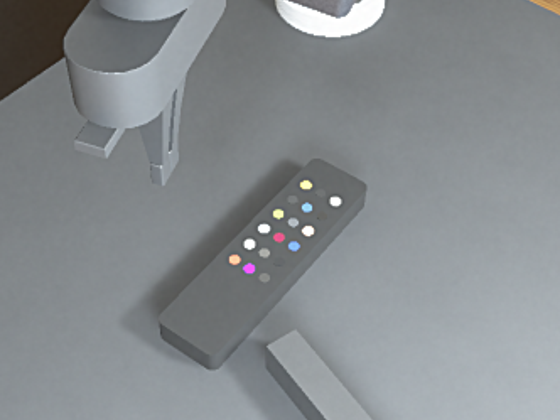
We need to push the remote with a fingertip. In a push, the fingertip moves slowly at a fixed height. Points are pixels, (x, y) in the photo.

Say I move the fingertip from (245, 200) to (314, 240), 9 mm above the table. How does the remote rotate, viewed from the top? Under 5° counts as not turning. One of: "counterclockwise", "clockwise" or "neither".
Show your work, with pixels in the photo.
In the photo, it goes mostly right.
The center of mass is at (267, 257).
The push's line passes above the center of mass.
Pushing right, above the center of mass, turns it clockwise.
Answer: clockwise
